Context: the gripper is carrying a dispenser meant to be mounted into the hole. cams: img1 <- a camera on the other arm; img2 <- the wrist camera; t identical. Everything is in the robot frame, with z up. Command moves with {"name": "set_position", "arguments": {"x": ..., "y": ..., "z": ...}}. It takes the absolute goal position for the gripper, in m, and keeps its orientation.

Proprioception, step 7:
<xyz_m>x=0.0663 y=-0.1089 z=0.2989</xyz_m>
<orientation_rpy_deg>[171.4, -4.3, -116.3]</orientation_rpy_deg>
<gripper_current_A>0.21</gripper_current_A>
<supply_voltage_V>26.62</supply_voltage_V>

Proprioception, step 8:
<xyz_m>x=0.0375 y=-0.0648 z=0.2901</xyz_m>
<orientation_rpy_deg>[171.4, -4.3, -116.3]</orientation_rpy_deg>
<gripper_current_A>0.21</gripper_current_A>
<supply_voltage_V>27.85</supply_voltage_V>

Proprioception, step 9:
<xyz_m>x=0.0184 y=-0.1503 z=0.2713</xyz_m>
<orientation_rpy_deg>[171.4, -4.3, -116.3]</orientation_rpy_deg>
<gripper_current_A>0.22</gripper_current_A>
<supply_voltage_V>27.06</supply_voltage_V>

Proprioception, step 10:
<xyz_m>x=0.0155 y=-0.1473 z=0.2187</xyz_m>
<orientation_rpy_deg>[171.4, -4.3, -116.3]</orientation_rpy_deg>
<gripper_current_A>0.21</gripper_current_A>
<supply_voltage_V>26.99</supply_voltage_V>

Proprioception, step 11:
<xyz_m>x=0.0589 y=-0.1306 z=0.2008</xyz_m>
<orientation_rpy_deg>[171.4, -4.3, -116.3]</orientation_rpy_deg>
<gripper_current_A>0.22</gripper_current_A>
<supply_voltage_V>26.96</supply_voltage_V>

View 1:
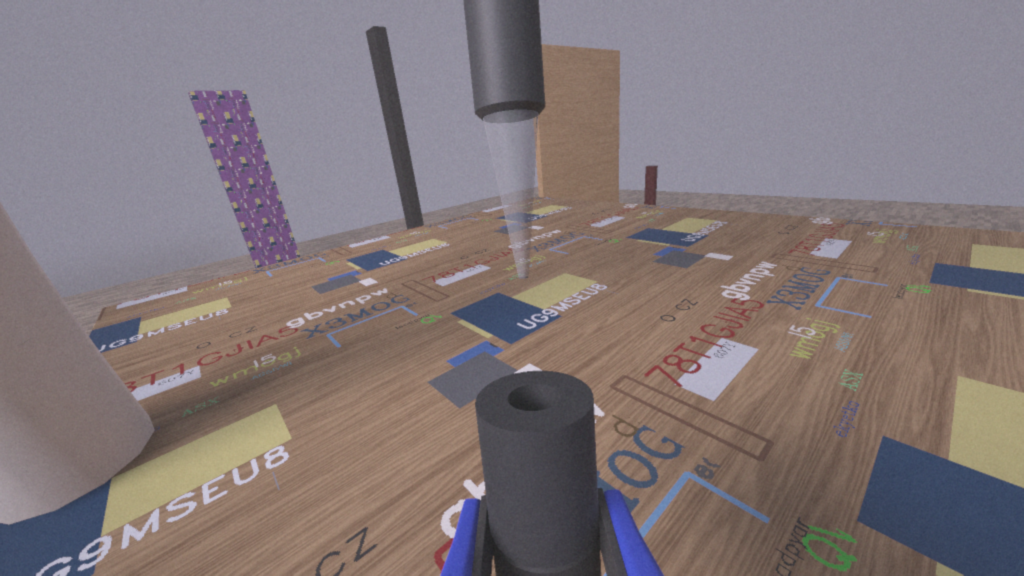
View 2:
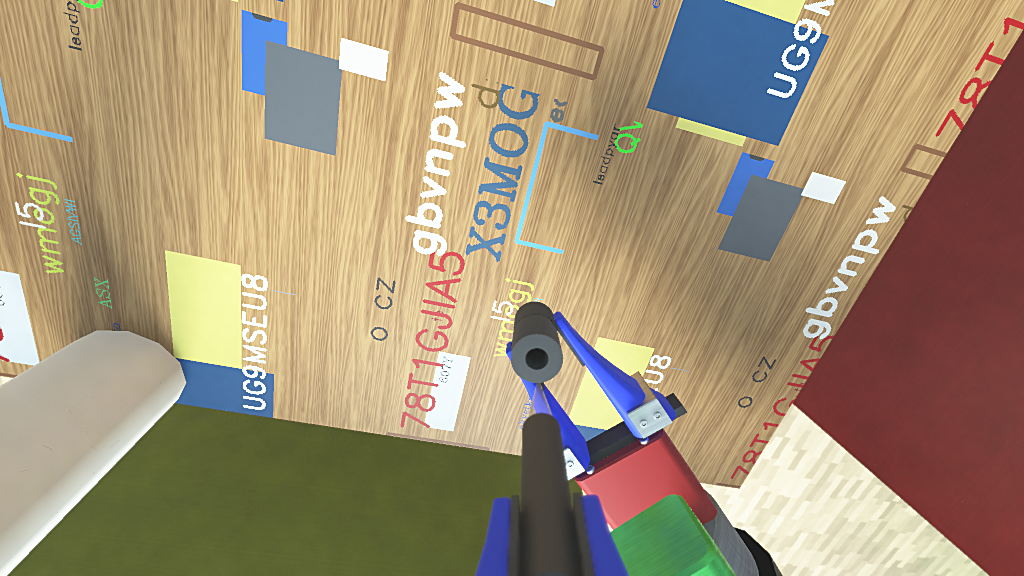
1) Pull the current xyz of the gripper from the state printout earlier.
x=0.0589 y=-0.1306 z=0.2008

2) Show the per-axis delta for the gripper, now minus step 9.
x=0.0405 y=0.0197 z=-0.0705
